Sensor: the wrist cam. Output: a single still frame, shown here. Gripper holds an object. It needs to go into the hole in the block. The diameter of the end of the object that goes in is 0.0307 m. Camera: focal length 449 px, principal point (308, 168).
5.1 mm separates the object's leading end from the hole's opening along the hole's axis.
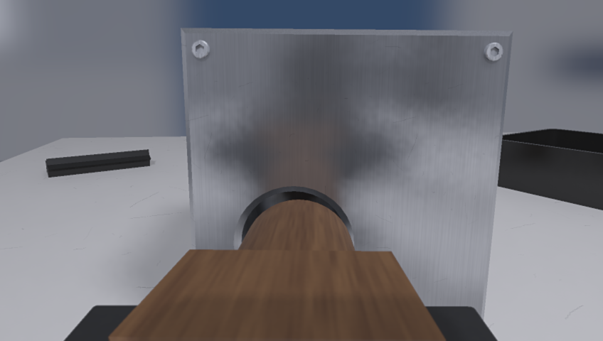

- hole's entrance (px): (293, 244)
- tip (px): (298, 253)
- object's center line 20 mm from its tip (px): (296, 279)
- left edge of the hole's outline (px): (240, 241)
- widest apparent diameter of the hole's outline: 106 px
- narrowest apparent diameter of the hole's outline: 99 px
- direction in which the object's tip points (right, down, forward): [0.00, -0.11, 0.99]
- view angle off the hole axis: 22°
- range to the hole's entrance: 13.2 cm
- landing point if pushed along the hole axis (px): (298, 246)

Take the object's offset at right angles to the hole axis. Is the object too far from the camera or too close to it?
Too far from the camera, by 0.6 mm.

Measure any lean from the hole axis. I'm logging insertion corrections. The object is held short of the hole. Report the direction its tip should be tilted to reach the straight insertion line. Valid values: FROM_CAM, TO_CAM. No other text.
TO_CAM

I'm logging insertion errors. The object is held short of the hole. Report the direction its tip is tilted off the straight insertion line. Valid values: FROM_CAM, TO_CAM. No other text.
FROM_CAM

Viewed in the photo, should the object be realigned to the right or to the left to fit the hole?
Left

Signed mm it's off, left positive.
-1.5 mm

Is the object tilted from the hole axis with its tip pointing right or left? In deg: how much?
right, 1°
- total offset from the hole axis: 1.6 mm
